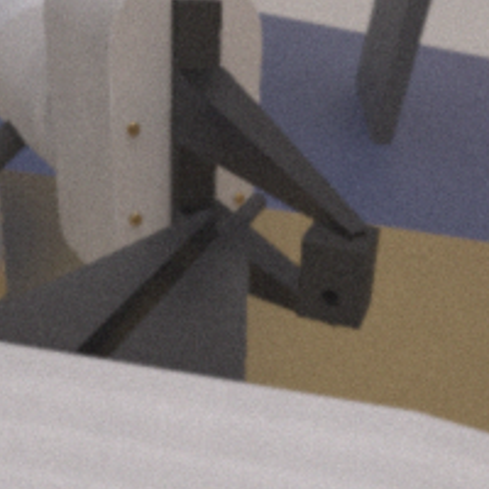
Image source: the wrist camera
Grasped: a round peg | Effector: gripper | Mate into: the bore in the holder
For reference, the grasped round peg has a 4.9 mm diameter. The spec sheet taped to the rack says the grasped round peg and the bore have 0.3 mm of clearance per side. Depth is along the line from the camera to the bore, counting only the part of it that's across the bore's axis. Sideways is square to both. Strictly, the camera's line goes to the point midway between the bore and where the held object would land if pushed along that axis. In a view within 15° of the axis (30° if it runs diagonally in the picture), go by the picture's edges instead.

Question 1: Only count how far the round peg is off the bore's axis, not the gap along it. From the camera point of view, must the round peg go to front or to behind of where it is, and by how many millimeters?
To behind, 11.1 mm
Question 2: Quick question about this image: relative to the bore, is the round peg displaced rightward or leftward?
It's displaced leftward.
